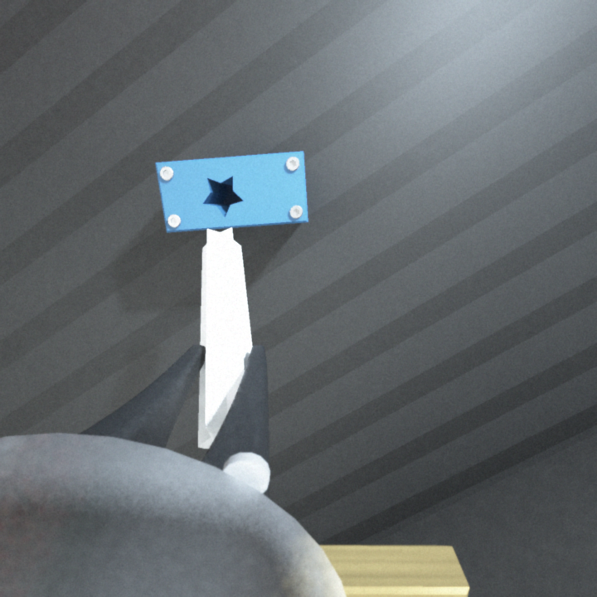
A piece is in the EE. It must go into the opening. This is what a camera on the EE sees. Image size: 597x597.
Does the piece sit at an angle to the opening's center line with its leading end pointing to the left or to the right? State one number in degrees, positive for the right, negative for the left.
-11
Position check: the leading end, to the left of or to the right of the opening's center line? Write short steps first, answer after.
Leading end at [221, 240], opening at [222, 195]
Gap along the axis ≈ 19.9 mm
Pushed straight in, it lands at [229, 237]
Its miss has a component of 5.2 px to the right
Scale that way ≈ 2.0 px/mm
Offset = 5.2 / 2.0 = 2.6 mm
Answer: right
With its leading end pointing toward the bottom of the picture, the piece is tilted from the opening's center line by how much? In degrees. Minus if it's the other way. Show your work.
Leading end at [221, 240]
50 mm back along its center line: [224, 320]
If it were straight, that would be at [187, 257]
The difference has a component of 68.2 px toward the bottom of the picture
At about 2.91 px/mm, that's 68.2 / 2.91 = 23.4 mm
Its rear end leans asin(23.4 / 50) = 28° that way, so its leading end points toward the top of the picture
Answer: -28
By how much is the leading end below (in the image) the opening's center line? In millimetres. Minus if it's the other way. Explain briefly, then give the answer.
Leading end at [221, 240], opening at [222, 195]
Gap along the axis ≈ 19.9 mm
Pushed straight in, it lands at [229, 237]
Its miss has a component of 41.6 px toward the bottom of the picture
Scale that way ≈ 2.05 px/mm
Offset = 41.6 / 2.05 = 20.3 mm
Answer: 20.3
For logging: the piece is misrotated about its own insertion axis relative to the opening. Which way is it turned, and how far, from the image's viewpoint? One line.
clockwise 4 degrees
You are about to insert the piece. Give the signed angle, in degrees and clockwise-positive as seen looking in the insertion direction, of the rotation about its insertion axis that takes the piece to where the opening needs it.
-4°
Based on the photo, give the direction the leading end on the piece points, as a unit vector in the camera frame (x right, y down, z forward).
[-0.18, -0.68, 0.71]
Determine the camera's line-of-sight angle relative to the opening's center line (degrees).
12°
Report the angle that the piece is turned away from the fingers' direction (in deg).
28°
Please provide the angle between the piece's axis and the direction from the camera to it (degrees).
34°
